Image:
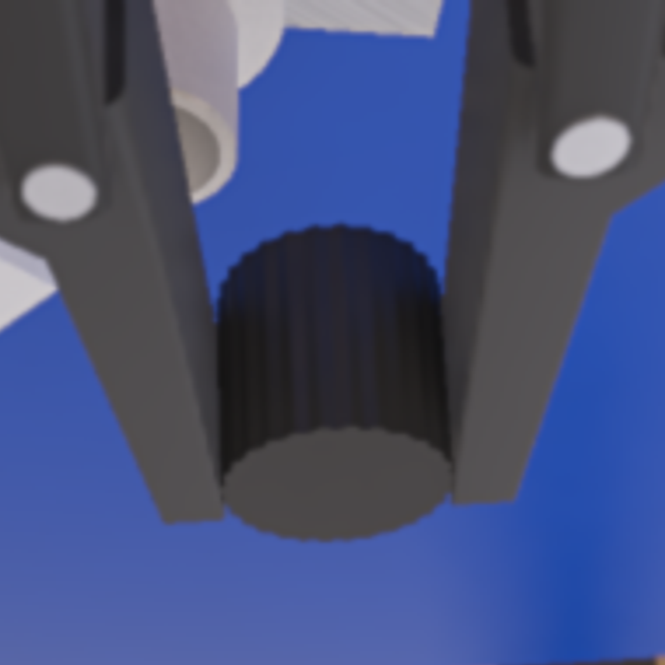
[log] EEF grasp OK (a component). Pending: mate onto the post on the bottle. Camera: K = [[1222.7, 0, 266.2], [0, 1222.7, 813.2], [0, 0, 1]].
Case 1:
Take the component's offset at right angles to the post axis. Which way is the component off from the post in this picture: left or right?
right
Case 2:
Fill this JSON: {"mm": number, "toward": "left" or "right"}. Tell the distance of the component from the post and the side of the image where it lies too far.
{"mm": 20.1, "toward": "right"}
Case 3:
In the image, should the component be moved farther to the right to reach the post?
No
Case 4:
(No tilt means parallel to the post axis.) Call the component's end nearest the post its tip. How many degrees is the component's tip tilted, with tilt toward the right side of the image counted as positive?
-2°
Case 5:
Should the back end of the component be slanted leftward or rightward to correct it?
It should be slanted leftward.
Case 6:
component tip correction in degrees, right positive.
2
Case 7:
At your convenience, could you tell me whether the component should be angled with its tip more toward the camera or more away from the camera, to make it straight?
Toward
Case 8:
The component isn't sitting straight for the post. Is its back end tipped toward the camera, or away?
Toward
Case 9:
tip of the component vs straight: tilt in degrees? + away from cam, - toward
+3°
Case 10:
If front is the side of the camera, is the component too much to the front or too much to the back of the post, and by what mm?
Too much to the front, 2.8 mm.
